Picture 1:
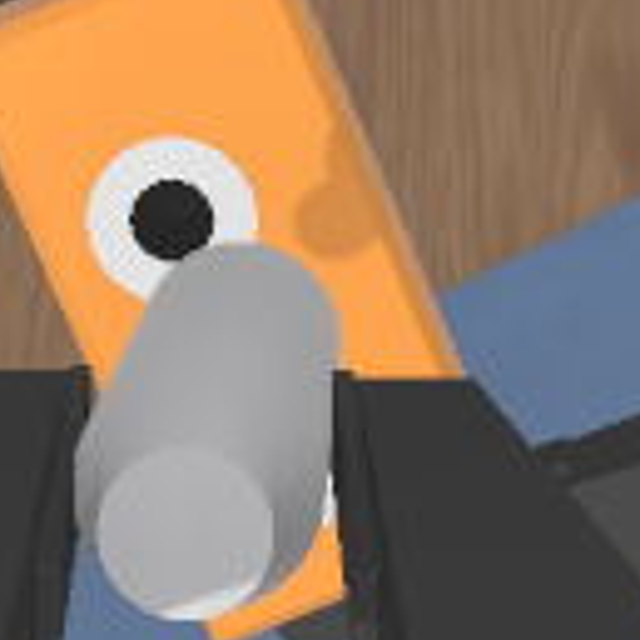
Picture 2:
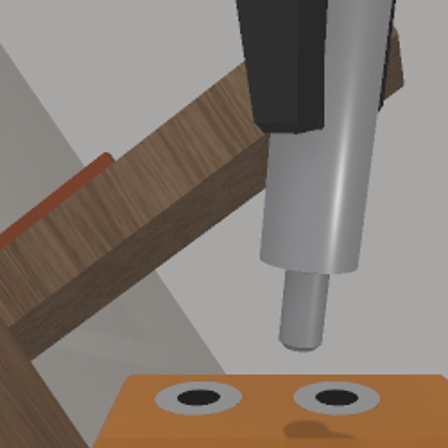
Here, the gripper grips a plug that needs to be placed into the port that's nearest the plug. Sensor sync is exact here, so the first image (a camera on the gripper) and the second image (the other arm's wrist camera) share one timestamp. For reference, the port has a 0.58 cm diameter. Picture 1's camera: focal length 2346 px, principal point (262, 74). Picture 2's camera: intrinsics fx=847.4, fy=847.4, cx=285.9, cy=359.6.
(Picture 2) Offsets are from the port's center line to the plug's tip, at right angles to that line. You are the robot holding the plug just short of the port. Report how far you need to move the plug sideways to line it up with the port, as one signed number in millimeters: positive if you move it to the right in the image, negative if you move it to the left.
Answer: +4.9 mm

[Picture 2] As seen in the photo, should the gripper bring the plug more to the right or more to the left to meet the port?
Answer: It should bring it more to the right.

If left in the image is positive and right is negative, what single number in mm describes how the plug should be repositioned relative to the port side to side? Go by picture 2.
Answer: -4.9 mm

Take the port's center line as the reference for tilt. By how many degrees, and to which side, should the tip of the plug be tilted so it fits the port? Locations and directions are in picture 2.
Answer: 6° to the right

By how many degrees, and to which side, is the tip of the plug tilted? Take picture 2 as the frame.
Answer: 6° to the left

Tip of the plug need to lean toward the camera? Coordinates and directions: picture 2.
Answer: No

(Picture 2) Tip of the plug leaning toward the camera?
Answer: Yes

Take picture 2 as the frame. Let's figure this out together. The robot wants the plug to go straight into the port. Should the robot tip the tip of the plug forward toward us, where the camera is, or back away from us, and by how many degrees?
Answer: Back away from us, 2 degrees.

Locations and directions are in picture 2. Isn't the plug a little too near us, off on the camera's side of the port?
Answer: Yes

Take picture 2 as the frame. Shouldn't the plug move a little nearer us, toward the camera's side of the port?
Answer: No

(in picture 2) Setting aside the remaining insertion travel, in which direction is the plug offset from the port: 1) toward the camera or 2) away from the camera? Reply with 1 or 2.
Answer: 1
